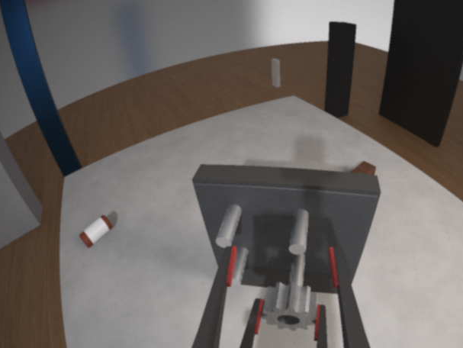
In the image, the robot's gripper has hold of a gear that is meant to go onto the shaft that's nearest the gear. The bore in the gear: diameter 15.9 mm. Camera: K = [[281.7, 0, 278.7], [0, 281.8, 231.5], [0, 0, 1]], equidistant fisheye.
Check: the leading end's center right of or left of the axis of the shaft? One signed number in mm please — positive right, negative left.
-0.1
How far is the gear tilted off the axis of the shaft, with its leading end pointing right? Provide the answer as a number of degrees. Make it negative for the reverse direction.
0
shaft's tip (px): (297, 249)
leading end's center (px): (291, 296)
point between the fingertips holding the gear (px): (290, 302)
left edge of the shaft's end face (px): (288, 248)
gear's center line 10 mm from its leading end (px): (290, 308)
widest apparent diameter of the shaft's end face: 17 px
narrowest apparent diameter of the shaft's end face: 10 px
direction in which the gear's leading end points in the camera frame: [0.13, -0.74, 0.66]
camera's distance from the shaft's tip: 23.0 cm
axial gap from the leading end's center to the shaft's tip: 43.6 mm
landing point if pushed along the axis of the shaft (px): (297, 249)
